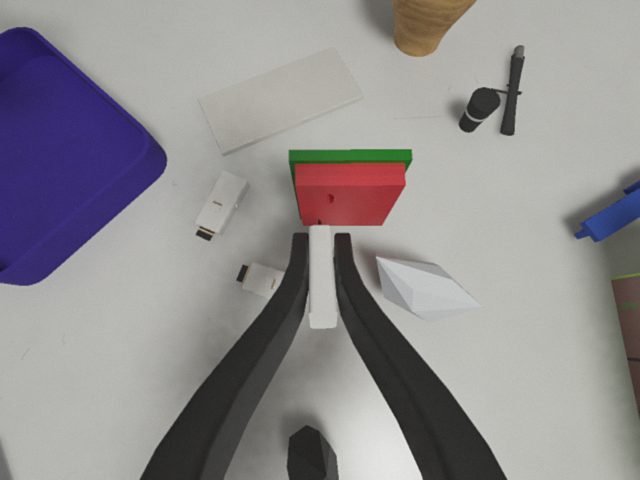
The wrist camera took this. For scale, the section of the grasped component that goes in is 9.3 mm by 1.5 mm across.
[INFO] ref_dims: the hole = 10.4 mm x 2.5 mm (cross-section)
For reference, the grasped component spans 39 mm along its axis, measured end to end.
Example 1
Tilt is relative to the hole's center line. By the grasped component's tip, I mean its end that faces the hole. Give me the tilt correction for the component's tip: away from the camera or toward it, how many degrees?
Toward the camera, 17°
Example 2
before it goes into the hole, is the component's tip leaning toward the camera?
no
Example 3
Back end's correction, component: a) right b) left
b
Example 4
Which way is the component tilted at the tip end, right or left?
Left
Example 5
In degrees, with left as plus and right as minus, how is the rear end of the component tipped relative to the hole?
-2°
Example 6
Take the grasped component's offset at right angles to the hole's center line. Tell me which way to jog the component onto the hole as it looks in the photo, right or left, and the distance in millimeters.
Right, 5 millimeters
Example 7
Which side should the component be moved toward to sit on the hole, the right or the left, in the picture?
right
